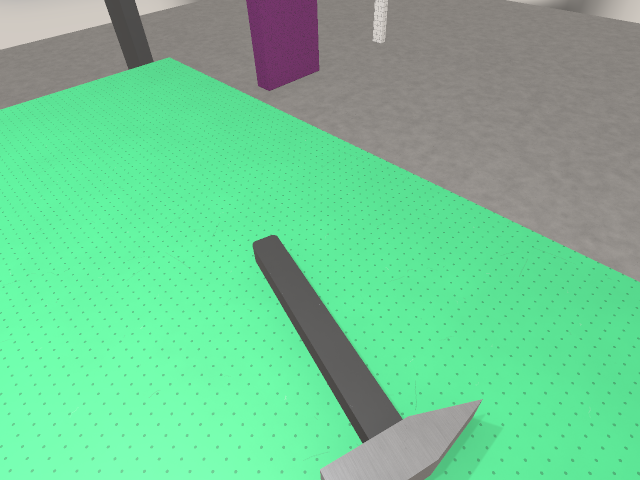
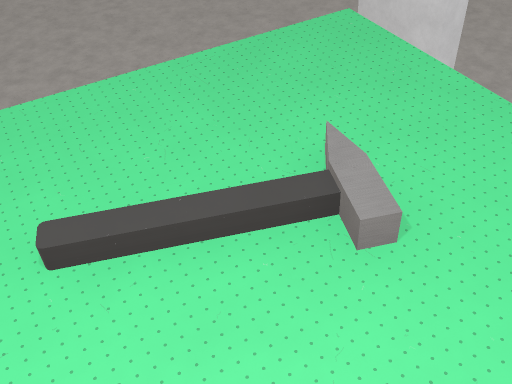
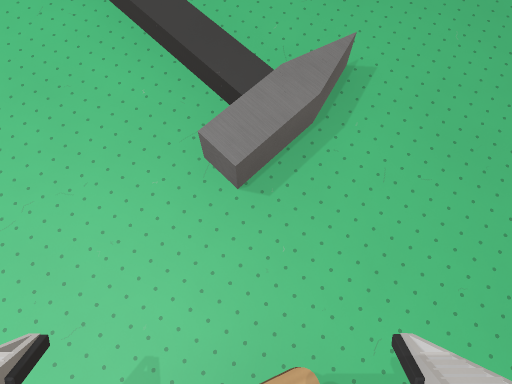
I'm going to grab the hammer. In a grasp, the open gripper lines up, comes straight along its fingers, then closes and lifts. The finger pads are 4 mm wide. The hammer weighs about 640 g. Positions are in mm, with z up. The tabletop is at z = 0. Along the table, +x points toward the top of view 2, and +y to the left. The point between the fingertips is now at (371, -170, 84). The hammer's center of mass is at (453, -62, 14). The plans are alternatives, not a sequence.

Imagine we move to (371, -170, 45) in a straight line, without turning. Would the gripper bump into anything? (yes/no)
no

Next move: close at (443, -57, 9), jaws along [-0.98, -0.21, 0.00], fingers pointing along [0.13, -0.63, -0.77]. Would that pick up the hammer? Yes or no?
Yes

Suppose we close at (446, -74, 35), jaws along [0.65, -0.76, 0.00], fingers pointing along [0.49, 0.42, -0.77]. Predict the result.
The fingers miss it, and close on air.

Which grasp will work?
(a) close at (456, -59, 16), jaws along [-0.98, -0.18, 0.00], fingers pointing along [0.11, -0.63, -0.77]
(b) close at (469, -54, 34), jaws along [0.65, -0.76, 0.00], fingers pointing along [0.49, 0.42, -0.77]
(a)

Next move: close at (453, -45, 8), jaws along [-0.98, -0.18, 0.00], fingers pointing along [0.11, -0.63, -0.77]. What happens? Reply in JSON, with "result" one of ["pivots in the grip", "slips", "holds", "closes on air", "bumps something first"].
{"result": "holds"}

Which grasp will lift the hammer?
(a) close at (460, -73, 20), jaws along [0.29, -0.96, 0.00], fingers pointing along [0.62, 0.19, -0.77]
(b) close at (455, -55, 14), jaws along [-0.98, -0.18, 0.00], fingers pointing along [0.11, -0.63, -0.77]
(b)
